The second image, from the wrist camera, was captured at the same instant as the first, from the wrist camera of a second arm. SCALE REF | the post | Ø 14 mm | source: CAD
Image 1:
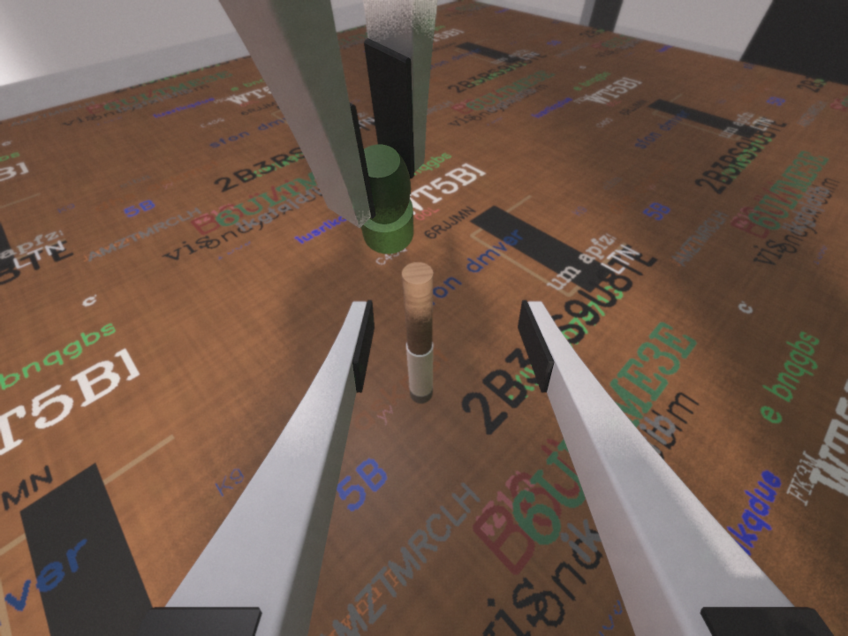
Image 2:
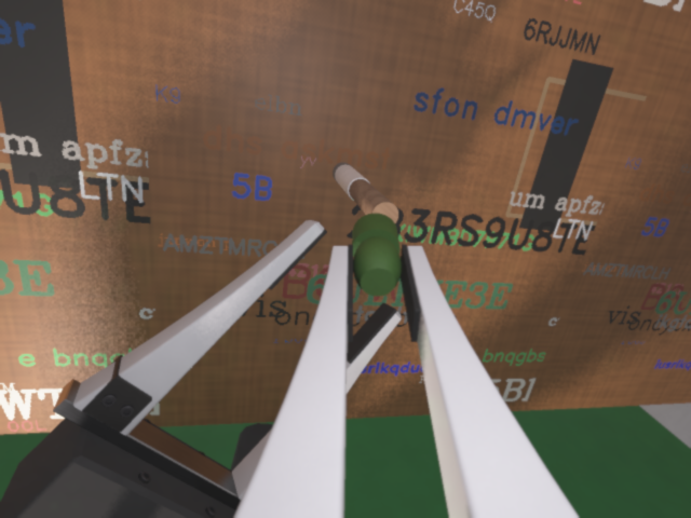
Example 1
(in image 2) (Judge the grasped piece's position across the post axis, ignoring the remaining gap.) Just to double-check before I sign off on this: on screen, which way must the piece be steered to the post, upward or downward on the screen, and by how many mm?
Downward, 2.3 mm
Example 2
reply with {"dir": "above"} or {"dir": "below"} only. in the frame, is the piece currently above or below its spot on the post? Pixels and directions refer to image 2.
{"dir": "above"}
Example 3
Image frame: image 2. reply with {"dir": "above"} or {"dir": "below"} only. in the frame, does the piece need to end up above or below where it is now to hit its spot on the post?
{"dir": "below"}
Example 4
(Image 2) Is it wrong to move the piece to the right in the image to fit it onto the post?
No
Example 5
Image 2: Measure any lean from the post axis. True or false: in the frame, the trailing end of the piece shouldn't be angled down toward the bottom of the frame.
True
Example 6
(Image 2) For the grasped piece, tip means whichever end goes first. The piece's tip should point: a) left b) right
a
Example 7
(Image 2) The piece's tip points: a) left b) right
b
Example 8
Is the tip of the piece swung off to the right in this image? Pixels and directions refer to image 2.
Yes.
